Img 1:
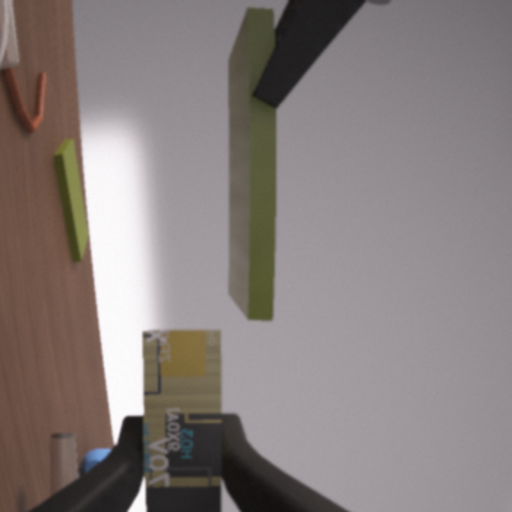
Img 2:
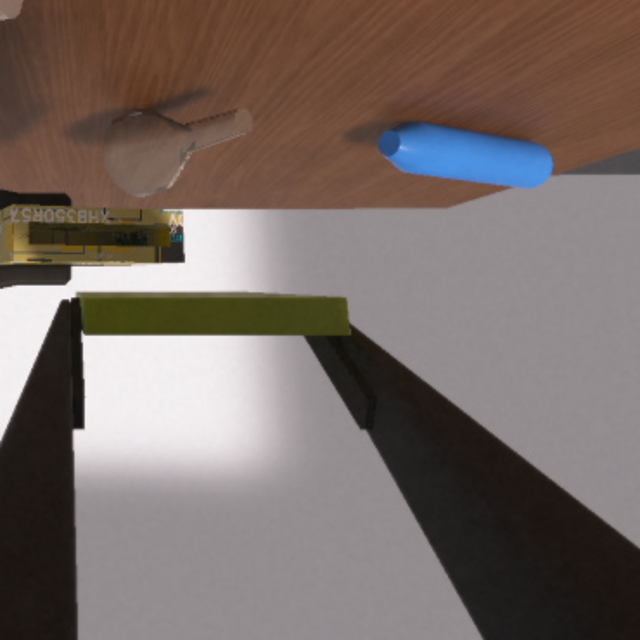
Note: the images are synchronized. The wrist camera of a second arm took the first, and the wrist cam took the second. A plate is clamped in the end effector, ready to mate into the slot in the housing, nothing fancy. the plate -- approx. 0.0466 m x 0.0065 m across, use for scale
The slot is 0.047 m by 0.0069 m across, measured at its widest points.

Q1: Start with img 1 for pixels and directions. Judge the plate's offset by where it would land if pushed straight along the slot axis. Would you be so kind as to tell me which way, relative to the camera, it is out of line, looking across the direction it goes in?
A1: Away from the camera
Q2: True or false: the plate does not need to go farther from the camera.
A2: True
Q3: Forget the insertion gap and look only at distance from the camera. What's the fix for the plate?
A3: Move it toward the camera.
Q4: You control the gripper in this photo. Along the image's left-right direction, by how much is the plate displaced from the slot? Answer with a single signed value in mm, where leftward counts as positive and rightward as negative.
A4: -19 mm
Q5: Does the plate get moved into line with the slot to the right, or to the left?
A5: left
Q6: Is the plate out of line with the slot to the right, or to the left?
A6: right
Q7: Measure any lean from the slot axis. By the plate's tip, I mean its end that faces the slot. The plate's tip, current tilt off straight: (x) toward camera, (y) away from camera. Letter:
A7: y
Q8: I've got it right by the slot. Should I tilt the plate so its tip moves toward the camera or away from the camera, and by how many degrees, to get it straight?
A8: Tip toward the camera, 17.7°
